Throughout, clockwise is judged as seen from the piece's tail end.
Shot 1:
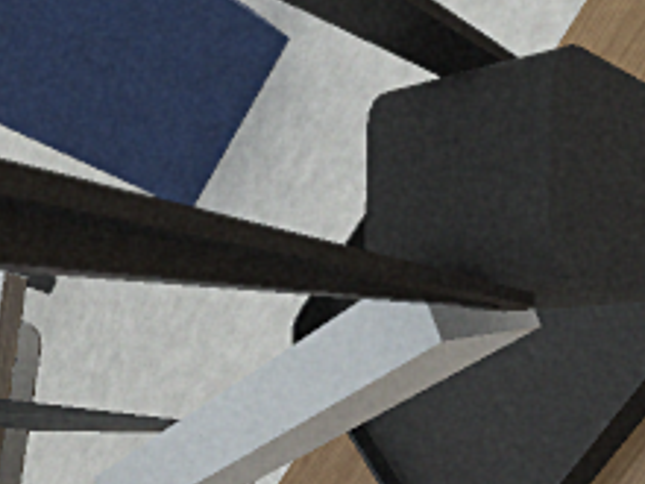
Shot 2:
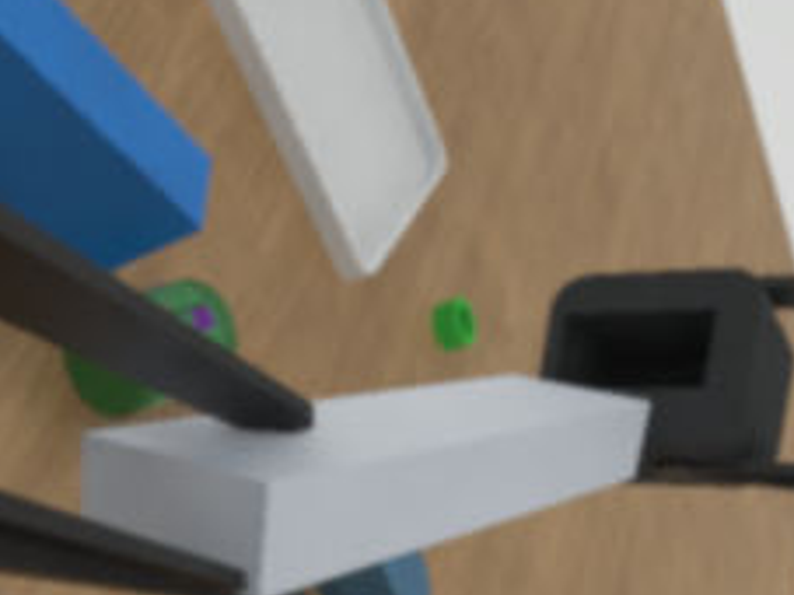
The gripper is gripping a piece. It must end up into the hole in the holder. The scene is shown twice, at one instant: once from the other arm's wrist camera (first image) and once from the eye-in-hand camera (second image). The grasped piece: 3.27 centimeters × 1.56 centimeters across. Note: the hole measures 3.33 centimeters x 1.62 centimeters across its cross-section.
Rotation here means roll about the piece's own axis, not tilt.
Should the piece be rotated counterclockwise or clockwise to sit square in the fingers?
Counterclockwise

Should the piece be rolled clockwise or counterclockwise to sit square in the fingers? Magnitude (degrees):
Counterclockwise, 19.3°
